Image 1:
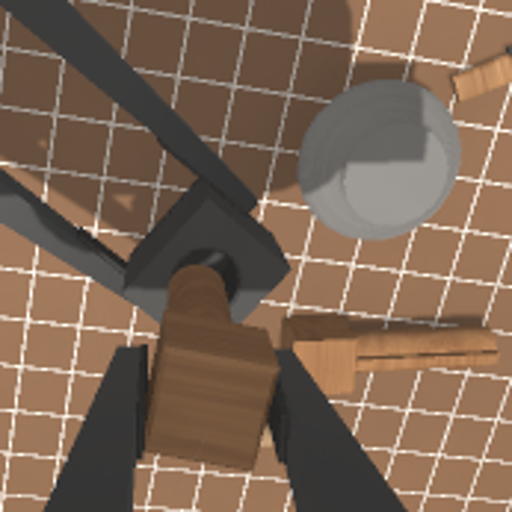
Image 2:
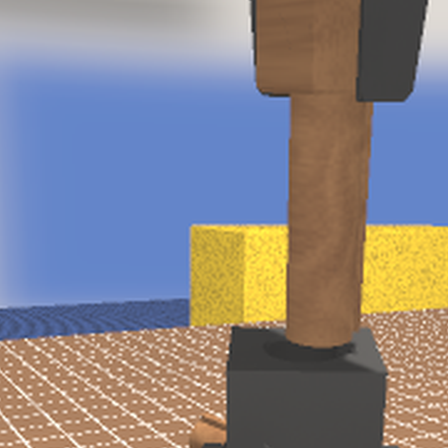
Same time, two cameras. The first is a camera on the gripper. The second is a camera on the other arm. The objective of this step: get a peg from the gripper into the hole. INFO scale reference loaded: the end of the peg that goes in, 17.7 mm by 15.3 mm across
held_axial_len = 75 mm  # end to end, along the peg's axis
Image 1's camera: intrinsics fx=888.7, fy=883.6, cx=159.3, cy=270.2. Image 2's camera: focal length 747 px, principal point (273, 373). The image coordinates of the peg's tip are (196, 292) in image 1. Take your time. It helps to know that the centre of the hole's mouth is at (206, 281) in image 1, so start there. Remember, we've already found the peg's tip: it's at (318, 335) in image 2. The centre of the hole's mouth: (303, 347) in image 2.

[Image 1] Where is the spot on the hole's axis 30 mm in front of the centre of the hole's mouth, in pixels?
(212, 317)
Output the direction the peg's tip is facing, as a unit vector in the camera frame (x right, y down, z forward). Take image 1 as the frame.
[0.01, -0.27, 0.96]
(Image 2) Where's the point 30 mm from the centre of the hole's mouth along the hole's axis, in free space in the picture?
(307, 217)
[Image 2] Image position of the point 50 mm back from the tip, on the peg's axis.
(327, 103)
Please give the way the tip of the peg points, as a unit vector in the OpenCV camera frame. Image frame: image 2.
[-0.01, 0.93, 0.37]
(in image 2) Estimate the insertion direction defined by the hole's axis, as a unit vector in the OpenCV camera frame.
[-0.01, 0.93, 0.37]
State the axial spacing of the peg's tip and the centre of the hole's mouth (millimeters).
3.3 mm
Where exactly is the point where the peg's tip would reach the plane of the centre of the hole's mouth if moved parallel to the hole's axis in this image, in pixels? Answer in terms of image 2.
(318, 349)
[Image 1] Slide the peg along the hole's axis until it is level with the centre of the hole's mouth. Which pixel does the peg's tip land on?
(195, 288)
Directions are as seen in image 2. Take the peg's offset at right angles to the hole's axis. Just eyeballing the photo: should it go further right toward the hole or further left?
It should go further left.
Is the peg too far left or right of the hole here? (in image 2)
right
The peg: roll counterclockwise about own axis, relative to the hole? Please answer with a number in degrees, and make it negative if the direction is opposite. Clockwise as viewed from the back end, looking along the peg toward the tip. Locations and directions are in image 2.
29.4
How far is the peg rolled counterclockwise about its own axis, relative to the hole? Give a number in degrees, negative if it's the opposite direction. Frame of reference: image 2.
29.4
